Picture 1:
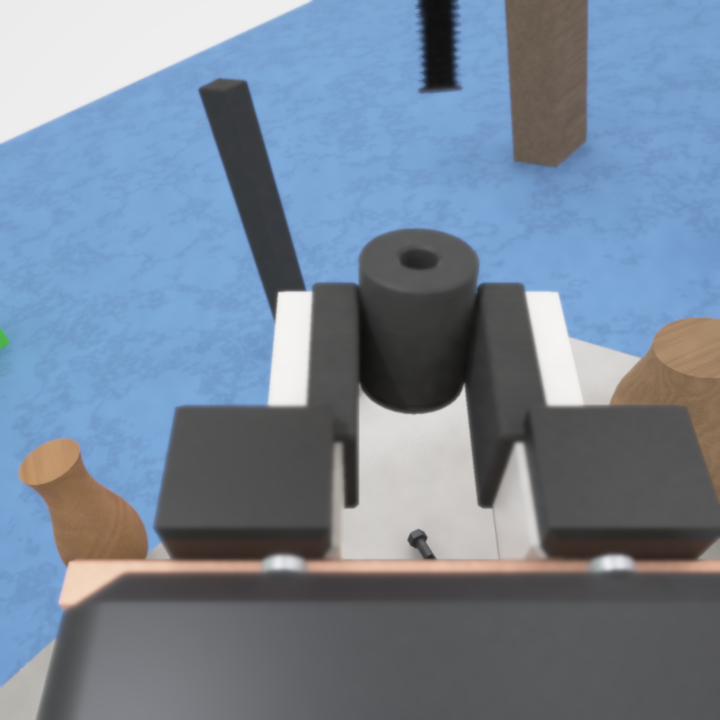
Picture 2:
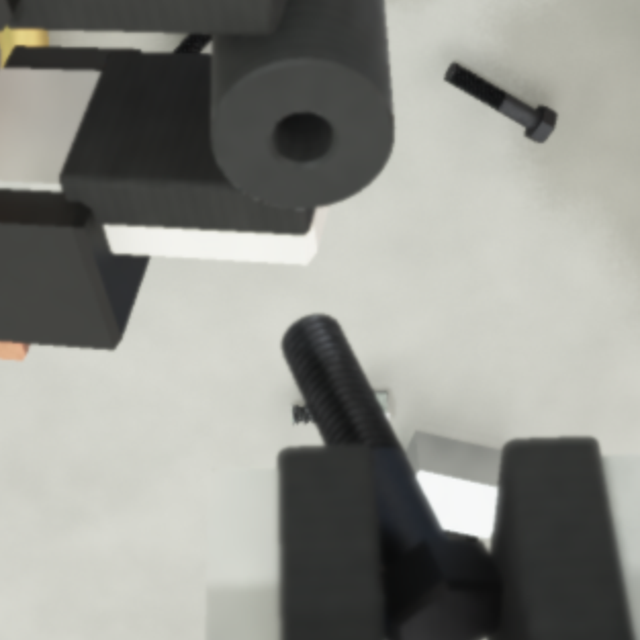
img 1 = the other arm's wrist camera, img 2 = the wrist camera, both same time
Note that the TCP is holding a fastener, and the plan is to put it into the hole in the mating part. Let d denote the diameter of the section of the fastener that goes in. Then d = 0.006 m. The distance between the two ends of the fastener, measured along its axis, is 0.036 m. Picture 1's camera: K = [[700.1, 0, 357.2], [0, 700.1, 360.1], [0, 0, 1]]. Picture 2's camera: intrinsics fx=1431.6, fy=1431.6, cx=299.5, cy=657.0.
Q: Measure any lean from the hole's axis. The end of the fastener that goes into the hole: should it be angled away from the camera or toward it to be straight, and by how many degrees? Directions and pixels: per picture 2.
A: Toward the camera, 6.3°
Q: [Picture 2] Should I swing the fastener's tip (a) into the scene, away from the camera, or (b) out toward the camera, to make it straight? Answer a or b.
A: b
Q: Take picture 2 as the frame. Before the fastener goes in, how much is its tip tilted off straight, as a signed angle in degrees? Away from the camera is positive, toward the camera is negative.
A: +6.3°
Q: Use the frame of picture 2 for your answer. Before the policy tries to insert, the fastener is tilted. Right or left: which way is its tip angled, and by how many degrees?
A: Left, 16.7 degrees
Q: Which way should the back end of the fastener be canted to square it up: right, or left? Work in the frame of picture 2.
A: It should be canted left.
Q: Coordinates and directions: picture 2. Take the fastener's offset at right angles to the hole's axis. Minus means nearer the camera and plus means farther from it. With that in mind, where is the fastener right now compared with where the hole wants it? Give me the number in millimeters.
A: +1.3 mm
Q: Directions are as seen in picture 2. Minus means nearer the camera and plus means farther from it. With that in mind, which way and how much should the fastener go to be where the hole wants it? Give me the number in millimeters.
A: -1.3 mm
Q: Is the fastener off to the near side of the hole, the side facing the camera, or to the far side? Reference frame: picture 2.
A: far
